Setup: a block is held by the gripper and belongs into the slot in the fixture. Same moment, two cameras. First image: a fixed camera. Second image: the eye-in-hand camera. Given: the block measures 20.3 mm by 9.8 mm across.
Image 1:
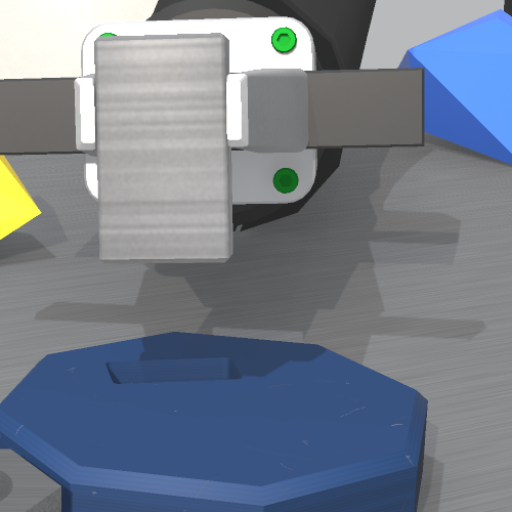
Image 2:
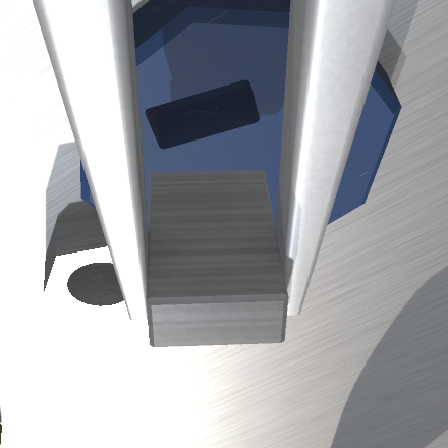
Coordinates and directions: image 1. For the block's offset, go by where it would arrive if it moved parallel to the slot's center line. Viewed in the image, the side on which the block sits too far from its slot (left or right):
Left
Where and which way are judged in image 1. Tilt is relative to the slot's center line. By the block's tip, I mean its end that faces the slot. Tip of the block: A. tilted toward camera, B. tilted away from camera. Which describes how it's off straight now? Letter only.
A
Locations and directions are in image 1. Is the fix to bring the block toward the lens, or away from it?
Away from the lens, 2 mm.
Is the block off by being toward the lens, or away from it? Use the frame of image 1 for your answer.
Toward the lens, 2 mm.
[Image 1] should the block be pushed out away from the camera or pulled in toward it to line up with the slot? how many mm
pushed out away from the camera, 2 mm
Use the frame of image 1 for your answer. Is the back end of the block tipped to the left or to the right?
left
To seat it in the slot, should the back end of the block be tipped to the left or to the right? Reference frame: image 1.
right
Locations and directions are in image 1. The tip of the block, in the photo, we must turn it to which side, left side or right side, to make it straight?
left
